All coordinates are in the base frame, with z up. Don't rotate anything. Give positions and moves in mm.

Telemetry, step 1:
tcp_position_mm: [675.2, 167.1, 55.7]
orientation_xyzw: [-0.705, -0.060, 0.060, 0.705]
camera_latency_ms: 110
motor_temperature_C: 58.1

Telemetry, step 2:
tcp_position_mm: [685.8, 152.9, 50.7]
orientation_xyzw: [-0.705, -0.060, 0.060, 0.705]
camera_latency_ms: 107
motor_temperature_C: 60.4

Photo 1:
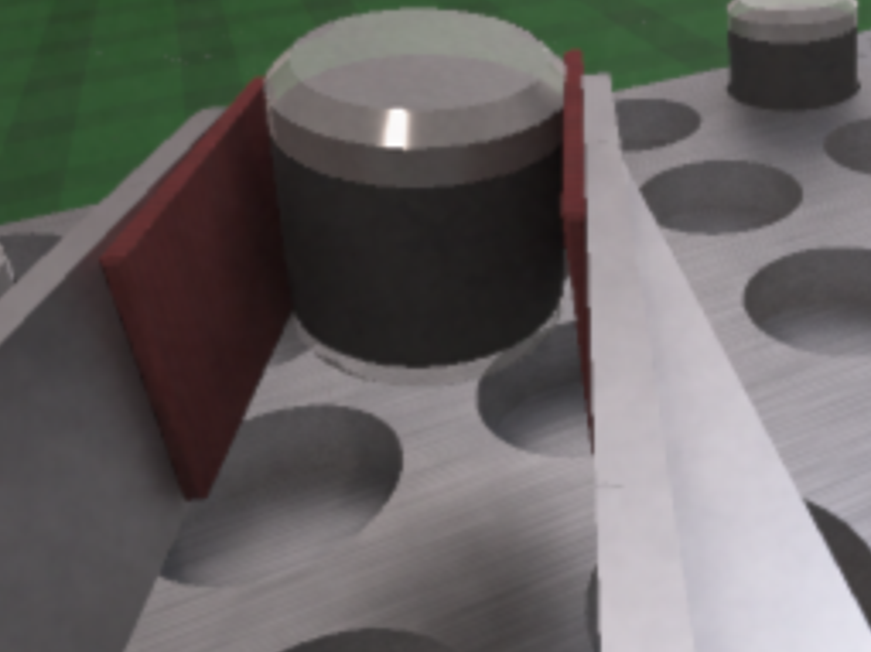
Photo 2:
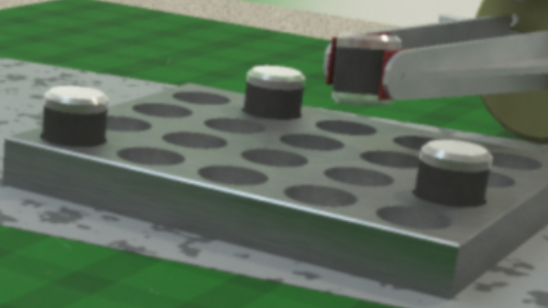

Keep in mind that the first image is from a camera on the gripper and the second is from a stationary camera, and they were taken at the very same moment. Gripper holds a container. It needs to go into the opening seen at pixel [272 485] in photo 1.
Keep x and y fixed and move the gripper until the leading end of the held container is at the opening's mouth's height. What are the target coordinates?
[685.8, 152.9, 33.0]
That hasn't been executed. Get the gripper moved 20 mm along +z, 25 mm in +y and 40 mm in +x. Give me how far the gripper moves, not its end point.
[40.0, 25.0, 20.0]
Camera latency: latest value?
107 ms
